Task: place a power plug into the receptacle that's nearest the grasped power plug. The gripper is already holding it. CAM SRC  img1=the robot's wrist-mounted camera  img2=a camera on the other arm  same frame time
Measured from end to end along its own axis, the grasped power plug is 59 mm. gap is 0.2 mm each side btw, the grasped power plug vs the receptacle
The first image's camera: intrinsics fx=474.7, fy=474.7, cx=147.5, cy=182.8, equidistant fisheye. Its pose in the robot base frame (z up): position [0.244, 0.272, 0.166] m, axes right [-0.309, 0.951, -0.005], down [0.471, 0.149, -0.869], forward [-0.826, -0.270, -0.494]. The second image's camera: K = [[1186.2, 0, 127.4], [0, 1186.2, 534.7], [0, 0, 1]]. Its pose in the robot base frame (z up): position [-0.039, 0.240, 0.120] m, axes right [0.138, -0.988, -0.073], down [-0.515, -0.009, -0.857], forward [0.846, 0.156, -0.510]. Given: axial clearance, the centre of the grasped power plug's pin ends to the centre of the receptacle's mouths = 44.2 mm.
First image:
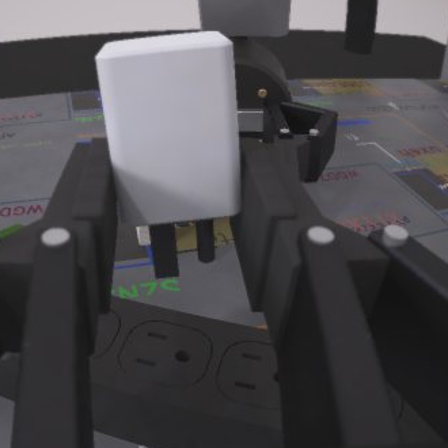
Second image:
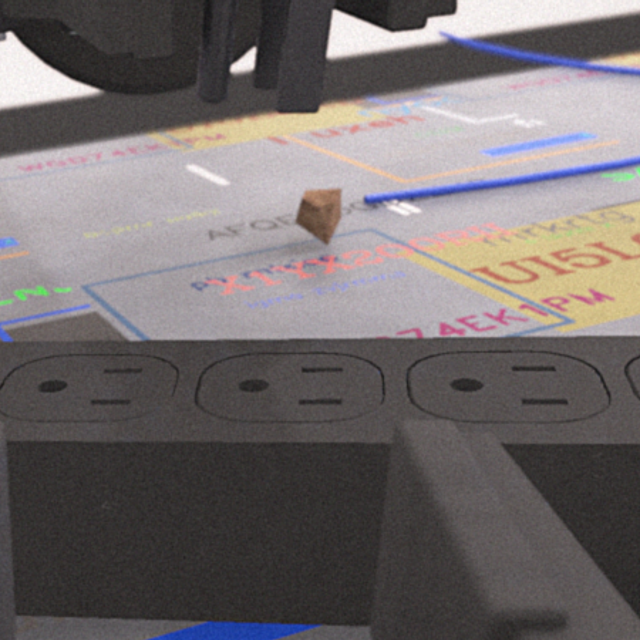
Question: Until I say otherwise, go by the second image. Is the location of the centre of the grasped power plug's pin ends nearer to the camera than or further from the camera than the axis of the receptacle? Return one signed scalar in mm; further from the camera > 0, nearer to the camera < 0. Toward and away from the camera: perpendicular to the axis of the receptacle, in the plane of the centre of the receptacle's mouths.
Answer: +3.7

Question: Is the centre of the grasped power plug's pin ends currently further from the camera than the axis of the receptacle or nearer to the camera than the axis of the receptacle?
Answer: further
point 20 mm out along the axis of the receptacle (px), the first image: (167, 311)
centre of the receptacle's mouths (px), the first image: (166, 352)
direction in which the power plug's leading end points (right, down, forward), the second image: [-0.05, 0.82, 0.58]

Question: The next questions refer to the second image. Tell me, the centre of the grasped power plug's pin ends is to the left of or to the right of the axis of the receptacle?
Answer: left

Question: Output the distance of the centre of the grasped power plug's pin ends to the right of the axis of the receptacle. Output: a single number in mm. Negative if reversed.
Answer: -5.5
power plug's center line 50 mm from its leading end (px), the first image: (167, 79)

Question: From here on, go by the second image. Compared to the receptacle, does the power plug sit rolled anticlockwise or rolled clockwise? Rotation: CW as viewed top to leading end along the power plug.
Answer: anticlockwise

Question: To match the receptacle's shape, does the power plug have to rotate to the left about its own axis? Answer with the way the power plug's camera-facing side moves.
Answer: yes
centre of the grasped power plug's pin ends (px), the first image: (185, 261)
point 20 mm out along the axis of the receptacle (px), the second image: (288, 266)

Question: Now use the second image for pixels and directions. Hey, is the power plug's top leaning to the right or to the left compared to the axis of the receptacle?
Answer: right

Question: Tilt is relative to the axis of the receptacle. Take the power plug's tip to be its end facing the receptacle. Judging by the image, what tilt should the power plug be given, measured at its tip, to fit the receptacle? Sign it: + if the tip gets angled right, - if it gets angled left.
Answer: 7.7°

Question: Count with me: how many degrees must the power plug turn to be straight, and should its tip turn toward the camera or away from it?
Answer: 3.7 degrees, toward the camera.
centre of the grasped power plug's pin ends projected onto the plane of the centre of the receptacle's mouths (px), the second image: (256, 377)
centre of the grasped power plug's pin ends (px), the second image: (250, 100)
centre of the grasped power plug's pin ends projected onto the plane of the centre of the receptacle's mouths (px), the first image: (179, 363)
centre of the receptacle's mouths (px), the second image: (289, 385)
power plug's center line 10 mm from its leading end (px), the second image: (258, 28)
